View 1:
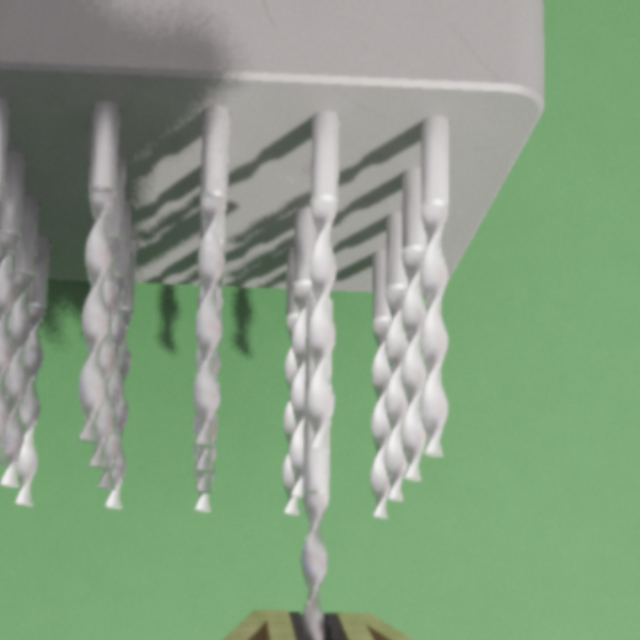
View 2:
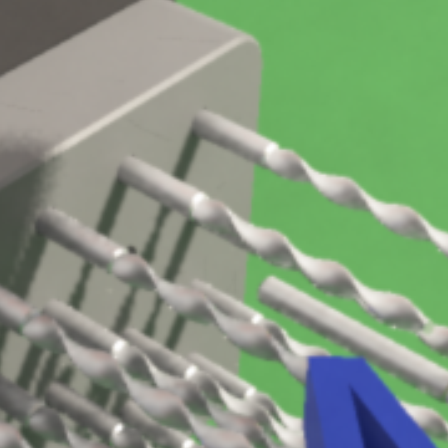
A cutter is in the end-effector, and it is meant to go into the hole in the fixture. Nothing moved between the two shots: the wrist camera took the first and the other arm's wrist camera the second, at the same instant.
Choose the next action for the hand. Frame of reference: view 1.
Shift the cutter 1.0 mm left and 7.1 mm away from the camera. Then guide it straight in.
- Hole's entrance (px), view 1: (314, 170)
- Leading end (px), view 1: (319, 299)
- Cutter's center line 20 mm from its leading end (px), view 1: (316, 445)
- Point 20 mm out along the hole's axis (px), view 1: (312, 304)
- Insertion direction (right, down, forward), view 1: [0.03, -0.99, 0.16]
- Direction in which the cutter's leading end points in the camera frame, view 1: [0.03, -0.99, 0.16]
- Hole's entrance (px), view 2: (126, 258)
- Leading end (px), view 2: (264, 288)
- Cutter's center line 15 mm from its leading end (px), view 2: (367, 344)
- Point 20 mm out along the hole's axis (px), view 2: (246, 326)
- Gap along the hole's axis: 22.0 mm
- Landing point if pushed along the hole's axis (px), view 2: (128, 214)
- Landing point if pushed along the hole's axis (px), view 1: (322, 145)
